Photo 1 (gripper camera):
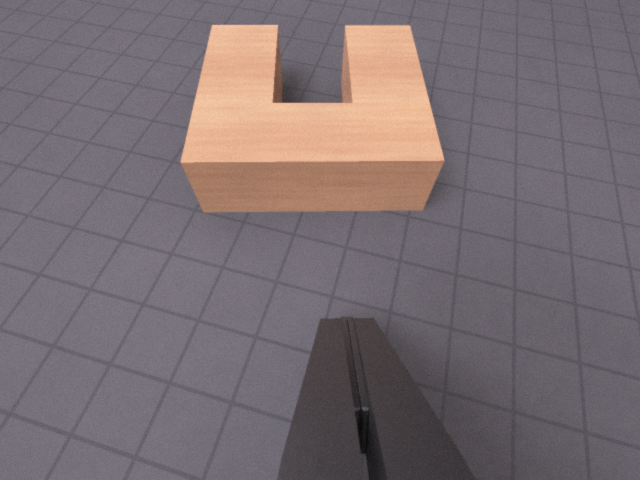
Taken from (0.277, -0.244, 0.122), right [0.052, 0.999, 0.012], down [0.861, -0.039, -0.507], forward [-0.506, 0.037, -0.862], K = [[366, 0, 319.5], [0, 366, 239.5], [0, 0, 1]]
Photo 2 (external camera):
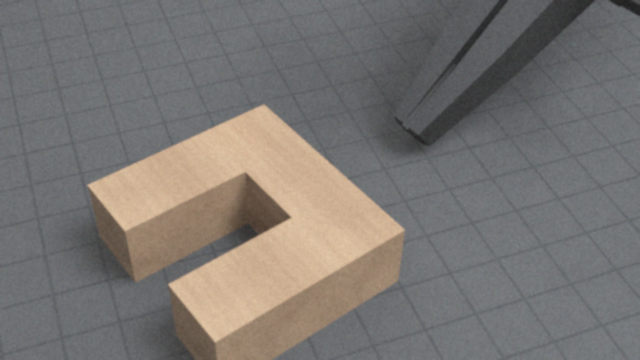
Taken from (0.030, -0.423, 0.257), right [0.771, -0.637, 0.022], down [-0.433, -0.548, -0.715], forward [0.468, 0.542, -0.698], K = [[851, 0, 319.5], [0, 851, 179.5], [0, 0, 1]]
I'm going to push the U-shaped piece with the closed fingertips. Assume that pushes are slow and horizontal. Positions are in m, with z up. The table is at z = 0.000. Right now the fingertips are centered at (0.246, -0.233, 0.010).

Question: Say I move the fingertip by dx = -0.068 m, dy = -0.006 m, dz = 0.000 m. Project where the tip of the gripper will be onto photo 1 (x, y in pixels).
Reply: (315, 168)

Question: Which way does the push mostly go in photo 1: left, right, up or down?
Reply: up

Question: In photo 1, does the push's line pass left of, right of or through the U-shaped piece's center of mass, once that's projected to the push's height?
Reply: Through it

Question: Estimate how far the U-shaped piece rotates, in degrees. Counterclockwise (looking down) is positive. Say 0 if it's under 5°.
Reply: 0
